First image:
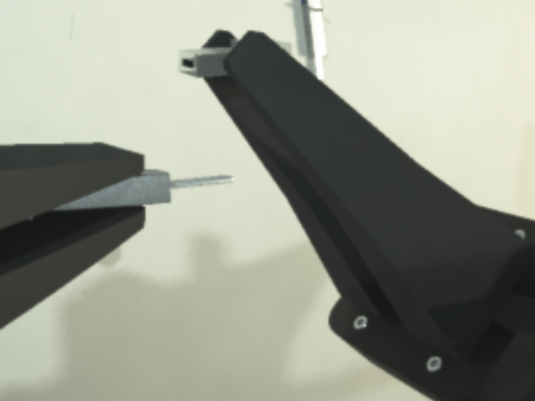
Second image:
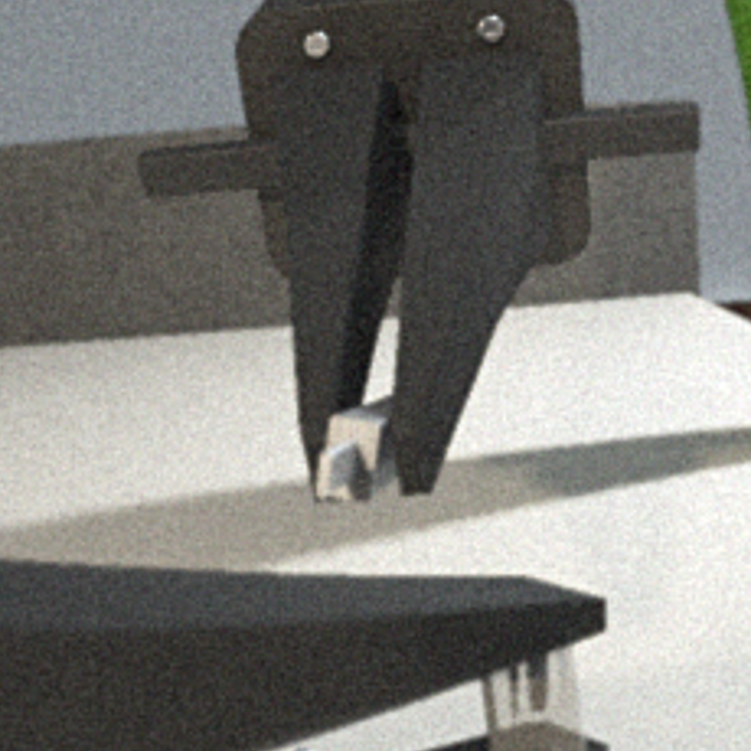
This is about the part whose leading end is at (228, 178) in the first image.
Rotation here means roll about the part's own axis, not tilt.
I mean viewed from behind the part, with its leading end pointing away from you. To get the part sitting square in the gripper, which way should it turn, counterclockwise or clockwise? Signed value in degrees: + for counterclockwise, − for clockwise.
-13.7
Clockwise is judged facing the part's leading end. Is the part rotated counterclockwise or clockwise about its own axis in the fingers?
Clockwise
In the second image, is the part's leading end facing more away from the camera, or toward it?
Toward
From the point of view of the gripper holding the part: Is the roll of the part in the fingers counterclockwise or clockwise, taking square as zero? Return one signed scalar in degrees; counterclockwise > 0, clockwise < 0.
13.7
